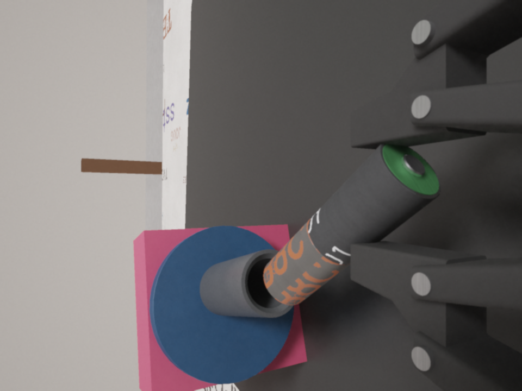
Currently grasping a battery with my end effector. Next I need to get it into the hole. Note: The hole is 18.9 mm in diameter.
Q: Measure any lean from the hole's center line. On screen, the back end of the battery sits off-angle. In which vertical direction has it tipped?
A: Up

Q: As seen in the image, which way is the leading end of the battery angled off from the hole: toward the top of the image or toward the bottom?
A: bottom

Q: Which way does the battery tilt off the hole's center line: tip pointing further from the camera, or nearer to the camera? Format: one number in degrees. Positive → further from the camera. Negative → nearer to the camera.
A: -2

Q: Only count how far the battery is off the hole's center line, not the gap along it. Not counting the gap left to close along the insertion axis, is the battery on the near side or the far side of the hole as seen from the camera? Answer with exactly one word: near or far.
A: far

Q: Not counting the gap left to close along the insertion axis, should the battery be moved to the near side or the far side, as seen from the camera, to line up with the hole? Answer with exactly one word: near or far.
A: near
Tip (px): (285,281)
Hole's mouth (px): (271,282)
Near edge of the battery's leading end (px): (264,283)
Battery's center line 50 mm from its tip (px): (372,202)
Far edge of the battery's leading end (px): (305,279)
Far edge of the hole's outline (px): (292,280)
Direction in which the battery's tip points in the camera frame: [-0.42, 0.59, 0.69]
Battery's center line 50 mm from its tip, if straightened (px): (389,268)
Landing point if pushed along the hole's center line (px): (274,282)
